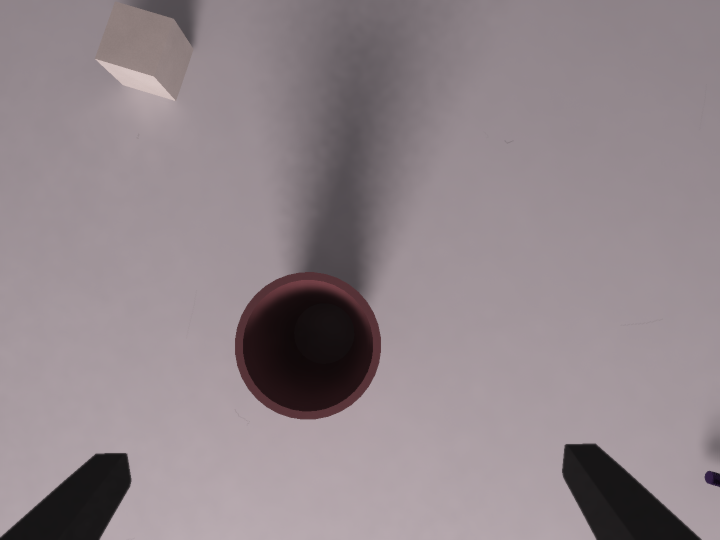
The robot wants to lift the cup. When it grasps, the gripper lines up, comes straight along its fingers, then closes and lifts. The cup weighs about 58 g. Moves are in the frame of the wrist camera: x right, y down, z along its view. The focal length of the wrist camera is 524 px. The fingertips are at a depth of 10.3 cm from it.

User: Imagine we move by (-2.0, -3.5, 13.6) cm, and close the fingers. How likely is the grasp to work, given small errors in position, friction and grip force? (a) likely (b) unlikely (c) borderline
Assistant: b

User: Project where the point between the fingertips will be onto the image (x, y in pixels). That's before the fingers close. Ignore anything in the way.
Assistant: (310, 275)

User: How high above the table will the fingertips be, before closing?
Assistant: 9.7 cm

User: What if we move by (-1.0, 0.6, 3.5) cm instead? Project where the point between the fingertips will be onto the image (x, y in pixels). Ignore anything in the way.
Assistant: (310, 434)

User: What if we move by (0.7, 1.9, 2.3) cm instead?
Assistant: (378, 507)

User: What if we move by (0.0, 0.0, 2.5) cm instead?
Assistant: (348, 424)

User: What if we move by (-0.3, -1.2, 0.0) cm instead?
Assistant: (332, 400)
